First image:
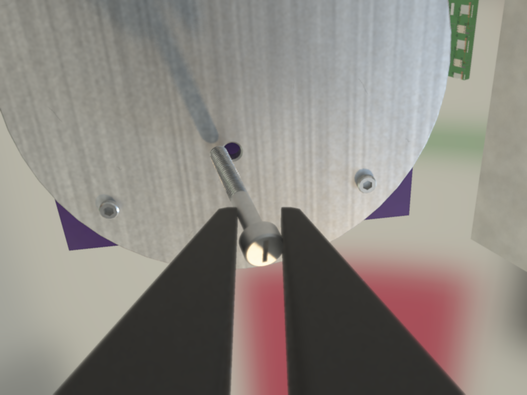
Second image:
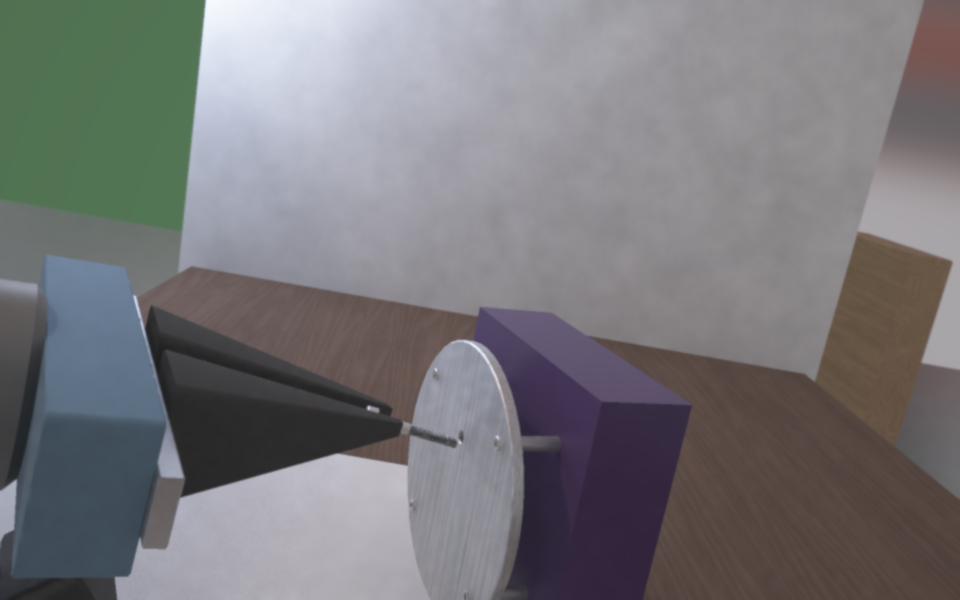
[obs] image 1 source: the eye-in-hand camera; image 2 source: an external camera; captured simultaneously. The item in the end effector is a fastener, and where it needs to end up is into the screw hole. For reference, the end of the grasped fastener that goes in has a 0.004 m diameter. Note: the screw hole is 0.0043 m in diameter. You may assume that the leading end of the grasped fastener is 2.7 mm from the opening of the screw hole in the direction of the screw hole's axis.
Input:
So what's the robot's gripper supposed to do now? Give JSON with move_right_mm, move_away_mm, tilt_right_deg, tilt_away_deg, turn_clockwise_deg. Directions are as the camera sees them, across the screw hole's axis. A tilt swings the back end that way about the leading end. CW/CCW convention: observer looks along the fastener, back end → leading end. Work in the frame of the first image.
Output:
{"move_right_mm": 3.2, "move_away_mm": 1.1, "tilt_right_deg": -12, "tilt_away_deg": -11, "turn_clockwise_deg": 0}
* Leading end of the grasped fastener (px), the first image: (218, 152)
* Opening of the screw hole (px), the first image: (231, 151)
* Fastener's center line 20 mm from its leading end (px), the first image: (243, 205)
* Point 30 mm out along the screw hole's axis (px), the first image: (239, 214)
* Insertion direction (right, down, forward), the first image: [-0.09, -0.45, 0.89]
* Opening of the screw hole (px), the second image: (460, 436)
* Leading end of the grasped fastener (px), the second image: (456, 443)
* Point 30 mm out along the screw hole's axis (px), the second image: (379, 435)
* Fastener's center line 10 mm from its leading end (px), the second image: (429, 435)
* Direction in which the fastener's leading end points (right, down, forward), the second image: [0.92, 0.31, 0.24]
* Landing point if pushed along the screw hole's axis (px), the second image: (463, 443)
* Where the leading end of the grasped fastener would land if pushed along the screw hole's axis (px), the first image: (217, 148)
